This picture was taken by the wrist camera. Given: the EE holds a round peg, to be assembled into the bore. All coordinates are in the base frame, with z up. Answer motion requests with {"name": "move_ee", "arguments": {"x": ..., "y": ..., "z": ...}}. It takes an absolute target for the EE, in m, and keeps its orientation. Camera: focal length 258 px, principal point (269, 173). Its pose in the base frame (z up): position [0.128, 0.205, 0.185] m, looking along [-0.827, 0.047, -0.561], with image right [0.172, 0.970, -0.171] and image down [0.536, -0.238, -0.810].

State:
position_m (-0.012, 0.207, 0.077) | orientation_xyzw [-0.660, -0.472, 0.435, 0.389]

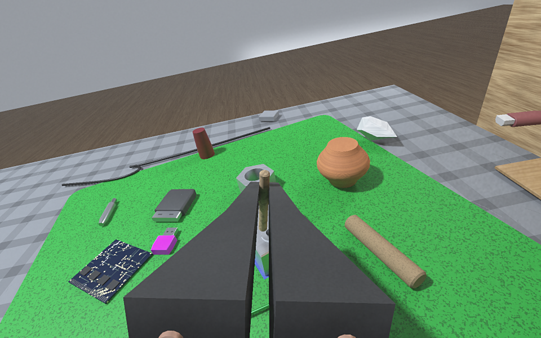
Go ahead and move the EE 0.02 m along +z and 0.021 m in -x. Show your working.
Now at (-0.012, 0.207, 0.077)
Move by (-0.021, 0.000, 0.020)
x: -0.012 - 0.021 = -0.033
y: 0.207 + 0.000 = 0.207
z: 0.077 + 0.020 = 0.097
So: {"name": "move_ee", "arguments": {"x": -0.033, "y": 0.207, "z": 0.097}}

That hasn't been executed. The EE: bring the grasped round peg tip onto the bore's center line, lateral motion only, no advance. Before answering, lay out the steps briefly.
Now at (-0.012, 0.207, 0.077)
Move by (-0.001, 0.005, 0.000)
x: -0.012 - 0.001 = -0.013
y: 0.207 + 0.005 = 0.212
z: 0.077 + 0.000 = 0.077
So: {"name": "move_ee", "arguments": {"x": -0.013, "y": 0.212, "z": 0.077}}
